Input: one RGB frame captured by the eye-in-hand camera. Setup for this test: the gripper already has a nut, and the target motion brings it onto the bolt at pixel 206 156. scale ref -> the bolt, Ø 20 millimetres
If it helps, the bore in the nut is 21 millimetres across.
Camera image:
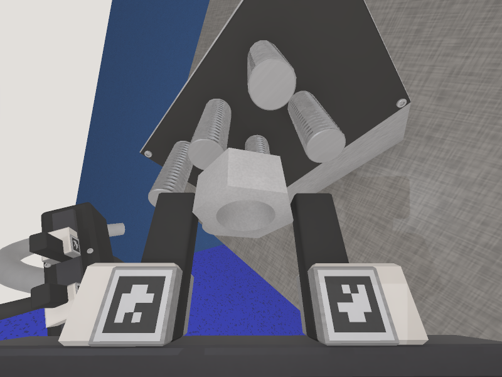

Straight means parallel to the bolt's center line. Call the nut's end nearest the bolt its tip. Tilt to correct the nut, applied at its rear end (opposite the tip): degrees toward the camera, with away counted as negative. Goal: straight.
8.3°
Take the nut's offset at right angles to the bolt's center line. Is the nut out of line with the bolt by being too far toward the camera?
Yes
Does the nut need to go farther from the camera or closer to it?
Farther from the camera, by 7.5 mm.
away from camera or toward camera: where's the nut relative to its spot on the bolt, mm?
toward camera, 7.5 mm
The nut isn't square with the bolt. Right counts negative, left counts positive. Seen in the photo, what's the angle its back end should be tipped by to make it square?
3.6°
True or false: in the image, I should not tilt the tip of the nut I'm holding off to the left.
True
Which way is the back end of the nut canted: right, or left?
It's canted right.
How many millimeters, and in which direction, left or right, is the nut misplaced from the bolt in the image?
18.8 mm, right
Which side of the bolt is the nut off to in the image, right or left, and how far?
Right, 18.8 mm
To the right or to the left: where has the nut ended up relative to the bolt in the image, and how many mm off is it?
To the right, 18.8 mm
